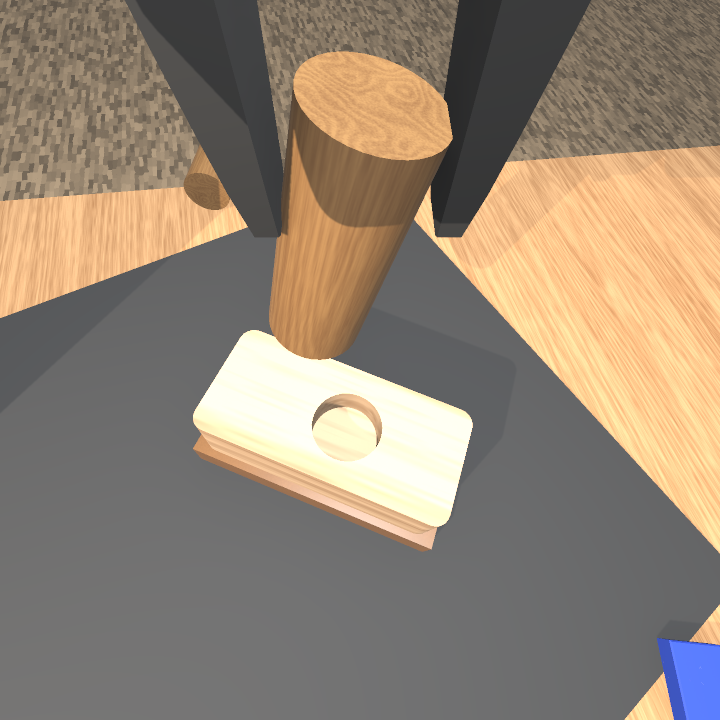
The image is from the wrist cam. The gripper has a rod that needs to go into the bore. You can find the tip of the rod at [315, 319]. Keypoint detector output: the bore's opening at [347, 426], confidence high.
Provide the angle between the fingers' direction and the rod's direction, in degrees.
14 deg

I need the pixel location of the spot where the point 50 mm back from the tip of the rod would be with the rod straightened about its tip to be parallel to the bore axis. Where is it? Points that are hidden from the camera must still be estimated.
[318, 191]

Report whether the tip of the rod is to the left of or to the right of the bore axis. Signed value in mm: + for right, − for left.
-16

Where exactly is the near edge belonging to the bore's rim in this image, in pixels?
[343, 461]

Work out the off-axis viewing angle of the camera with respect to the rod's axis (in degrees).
34 deg

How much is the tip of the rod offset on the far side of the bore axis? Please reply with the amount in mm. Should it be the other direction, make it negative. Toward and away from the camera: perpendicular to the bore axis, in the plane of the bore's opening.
+16

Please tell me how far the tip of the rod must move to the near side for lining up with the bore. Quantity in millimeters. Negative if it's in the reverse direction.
+16

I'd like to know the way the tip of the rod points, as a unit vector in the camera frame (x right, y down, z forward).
[-0.24, 0.45, 0.86]

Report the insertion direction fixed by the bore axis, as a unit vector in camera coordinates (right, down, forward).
[-0.11, 0.47, 0.88]

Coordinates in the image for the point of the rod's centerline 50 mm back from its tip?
[350, 196]

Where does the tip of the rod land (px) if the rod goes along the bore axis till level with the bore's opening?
[313, 386]

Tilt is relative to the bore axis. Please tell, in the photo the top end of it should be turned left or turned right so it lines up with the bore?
left

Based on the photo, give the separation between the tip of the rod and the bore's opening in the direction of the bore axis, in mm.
53 mm

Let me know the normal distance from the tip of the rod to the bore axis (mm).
23 mm
